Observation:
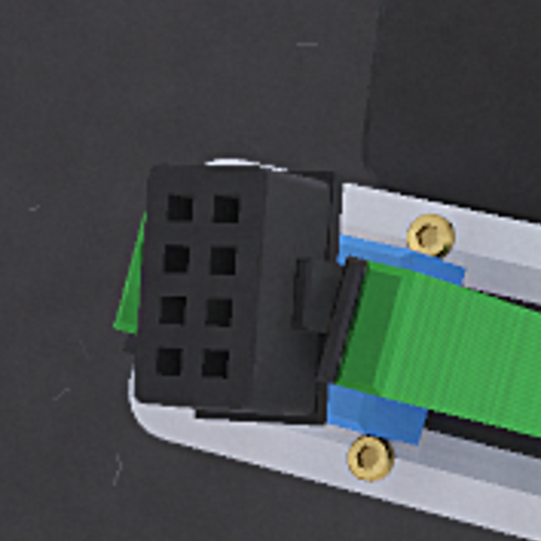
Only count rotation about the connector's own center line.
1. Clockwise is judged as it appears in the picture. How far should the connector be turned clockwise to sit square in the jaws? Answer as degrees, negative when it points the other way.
+11
